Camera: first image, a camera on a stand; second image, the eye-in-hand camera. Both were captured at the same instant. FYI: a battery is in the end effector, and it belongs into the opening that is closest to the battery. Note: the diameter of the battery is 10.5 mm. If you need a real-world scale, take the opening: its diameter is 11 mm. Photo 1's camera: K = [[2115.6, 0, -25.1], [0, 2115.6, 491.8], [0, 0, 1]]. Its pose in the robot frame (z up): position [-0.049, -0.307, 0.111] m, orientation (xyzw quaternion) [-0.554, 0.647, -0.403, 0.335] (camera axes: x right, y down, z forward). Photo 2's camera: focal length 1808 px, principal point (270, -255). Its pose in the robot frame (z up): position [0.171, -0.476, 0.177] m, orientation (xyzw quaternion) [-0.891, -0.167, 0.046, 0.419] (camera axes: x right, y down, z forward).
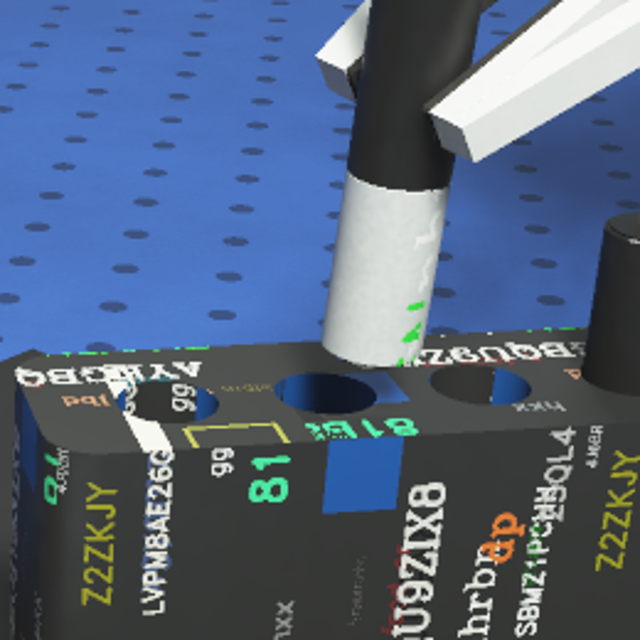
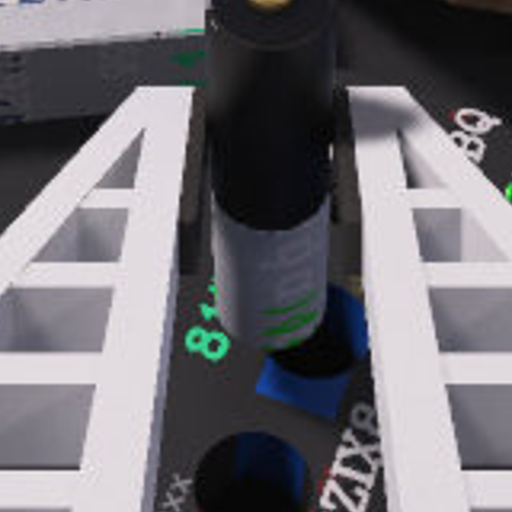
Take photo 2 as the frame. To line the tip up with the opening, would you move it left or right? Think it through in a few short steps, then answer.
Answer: Tip at (270, 301), opening at (314, 328)
Gap along the axis ≈ 6.8 mm
Pushed straight in, it lands at (266, 341)
Its miss has a component of 46.5 px left
Scale that way ≈ 10.23 px/mm
Offset = 46.5 / 10.23 = 4.5 mm
Final answer: Right

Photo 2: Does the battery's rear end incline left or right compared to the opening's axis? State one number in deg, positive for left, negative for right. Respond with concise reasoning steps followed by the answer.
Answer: Tip at (270, 301)
30 mm back along its center line: (270, 105)
If it were straight, that would be at (290, 101)
The difference has a component of 19.6 px left
At about 11.87 px/mm, that's 19.6 / 11.87 = 1.7 mm
Its rear end leans asin(1.7 / 30) = 3° that way, so its tip points right
Final answer: 3

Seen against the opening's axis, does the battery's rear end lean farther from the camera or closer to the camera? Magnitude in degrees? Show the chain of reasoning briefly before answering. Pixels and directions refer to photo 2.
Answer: If it were straight, the battery would be seen about 33° from end-on
It's seen about 32° from end-on
Its rear end leans 33 - 32 = 1° closer to the camera, so its tip points farther from the camera
Final answer: 1 deg closer

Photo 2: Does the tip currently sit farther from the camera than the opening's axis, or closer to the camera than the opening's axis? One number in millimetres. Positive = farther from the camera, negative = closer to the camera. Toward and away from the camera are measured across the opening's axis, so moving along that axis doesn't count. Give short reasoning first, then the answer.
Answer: Photo 2: tip at (270, 301), opening at (314, 328)
Photo 1: tip at (370, 347), opening at (325, 393)
Let g be the gap along the axis, d the offset away from photo 2's camera, and s the offset to the right in photo 2
s ≈ -4.5 mm
In photo 2 it looks 1.8 mm out along the axis: 0.53 g + 0.85 d + 0.02 s = 1.8
In photo 1 it looks 5.1 mm out along the axis: 0.92 g - 0.22 d + 0.34 s = 5.1
Solving: g = 6.7 mm, d = -2.0 mm
Final answer: -2.0
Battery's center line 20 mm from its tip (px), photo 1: (399, 167)
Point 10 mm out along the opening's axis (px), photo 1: (333, 306)
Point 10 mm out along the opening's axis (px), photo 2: (322, 270)
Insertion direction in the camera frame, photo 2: [-0.06, 0.76, 0.65]
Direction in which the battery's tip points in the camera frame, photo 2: [0.00, 0.75, 0.66]
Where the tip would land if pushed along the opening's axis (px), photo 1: (364, 406)

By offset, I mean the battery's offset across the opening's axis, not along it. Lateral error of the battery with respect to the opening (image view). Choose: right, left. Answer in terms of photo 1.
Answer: Right
